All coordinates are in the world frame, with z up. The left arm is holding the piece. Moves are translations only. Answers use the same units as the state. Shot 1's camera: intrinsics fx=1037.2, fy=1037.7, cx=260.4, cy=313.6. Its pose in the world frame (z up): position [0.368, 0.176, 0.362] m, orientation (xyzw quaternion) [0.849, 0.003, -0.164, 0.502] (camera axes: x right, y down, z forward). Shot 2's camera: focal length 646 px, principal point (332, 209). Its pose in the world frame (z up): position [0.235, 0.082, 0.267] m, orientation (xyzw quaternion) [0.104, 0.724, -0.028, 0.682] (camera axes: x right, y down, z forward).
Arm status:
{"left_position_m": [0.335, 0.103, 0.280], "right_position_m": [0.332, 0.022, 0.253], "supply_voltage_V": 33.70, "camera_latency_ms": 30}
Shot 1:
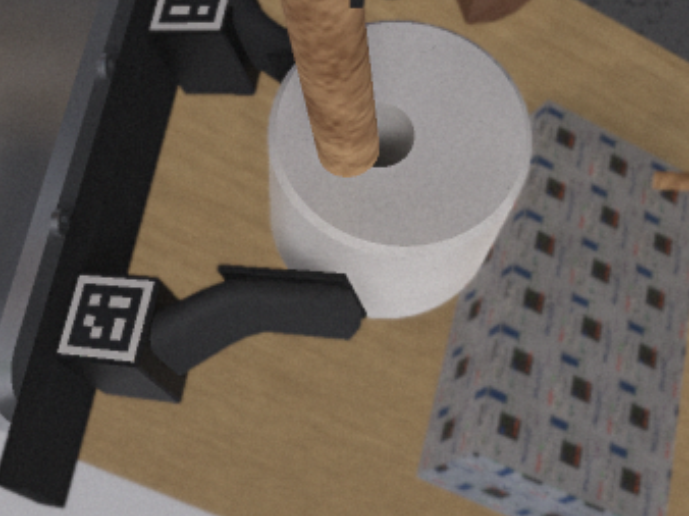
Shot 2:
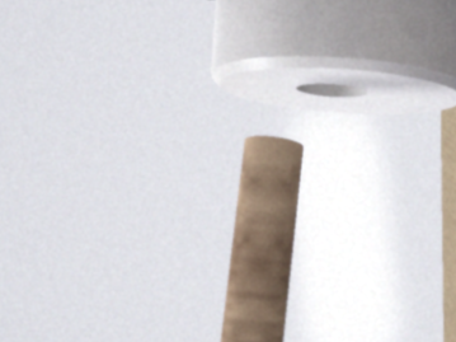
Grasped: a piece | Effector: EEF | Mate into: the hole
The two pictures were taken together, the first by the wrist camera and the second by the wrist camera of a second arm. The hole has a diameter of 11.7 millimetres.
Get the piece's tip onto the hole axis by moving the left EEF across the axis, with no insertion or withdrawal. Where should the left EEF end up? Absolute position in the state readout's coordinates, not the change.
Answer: [0.339, 0.104, 0.272]
